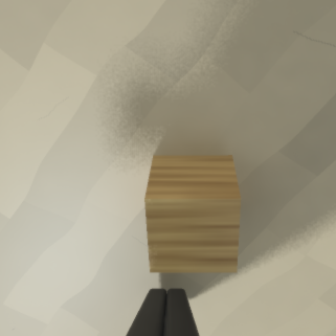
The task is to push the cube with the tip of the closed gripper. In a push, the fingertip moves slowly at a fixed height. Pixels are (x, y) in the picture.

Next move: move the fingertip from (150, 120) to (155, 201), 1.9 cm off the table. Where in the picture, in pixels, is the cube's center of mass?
(192, 211)

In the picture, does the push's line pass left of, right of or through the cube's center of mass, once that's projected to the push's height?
Left of it

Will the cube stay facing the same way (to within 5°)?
No.
